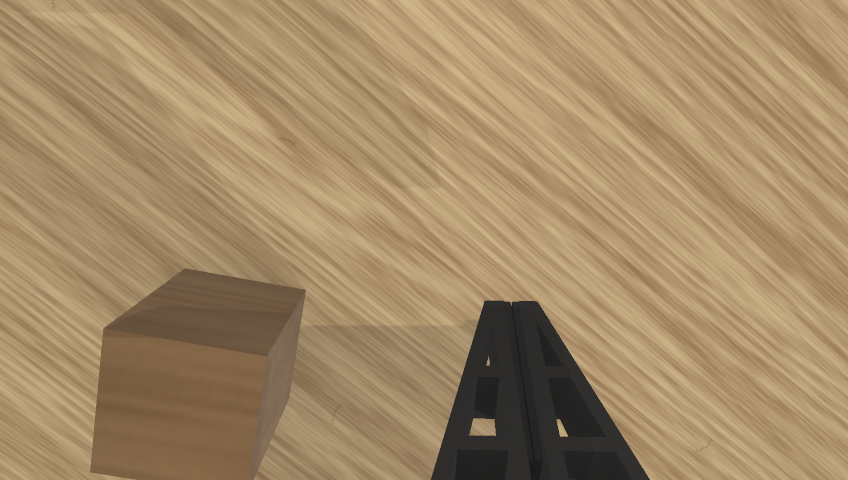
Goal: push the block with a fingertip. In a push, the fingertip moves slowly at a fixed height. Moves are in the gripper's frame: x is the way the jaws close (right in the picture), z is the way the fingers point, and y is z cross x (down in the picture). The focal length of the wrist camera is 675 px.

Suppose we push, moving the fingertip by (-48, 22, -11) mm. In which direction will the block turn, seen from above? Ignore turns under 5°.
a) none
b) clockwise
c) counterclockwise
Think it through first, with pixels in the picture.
The push goes from (508, 317) to (243, 443).
In the picture, it goes mostly left.
The center of mass is at (211, 369).
The push's line passes below the center of mass.
Pushing left, below the center of mass, turns it clockwise.
Answer: b

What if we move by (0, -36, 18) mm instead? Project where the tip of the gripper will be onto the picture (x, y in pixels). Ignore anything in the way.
(518, 83)

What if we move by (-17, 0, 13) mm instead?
(414, 267)

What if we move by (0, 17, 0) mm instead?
(500, 381)

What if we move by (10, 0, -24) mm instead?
(594, 434)

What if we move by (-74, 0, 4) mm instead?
(93, 296)
